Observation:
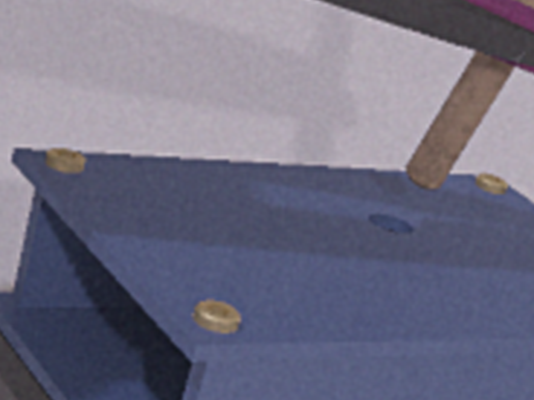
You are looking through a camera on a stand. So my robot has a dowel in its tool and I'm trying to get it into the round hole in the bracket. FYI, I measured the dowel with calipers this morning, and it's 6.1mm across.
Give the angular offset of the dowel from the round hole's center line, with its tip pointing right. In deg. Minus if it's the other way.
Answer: -13
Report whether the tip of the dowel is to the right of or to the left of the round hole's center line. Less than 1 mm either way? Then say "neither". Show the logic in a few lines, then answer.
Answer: Tip at [419, 182], round hole at [391, 223]
Gap along the axis ≈ 7.2 mm
Pushed straight in, it lands at [405, 225]
Its miss has a component of 14.5 px right
Scale that way ≈ 6.64 px/mm
Offset = 14.5 / 6.64 = 2.2 mm
Final answer: Right
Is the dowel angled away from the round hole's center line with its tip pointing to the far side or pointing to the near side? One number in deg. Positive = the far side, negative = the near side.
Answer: 4
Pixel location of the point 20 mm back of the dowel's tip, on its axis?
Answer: [488, 70]
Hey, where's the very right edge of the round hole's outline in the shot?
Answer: [413, 230]
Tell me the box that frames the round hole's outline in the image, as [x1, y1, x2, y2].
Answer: [368, 213, 413, 233]
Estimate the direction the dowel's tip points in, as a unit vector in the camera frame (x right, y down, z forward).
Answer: [-0.46, 0.76, 0.46]
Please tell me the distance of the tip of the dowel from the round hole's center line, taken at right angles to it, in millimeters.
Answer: 2.5
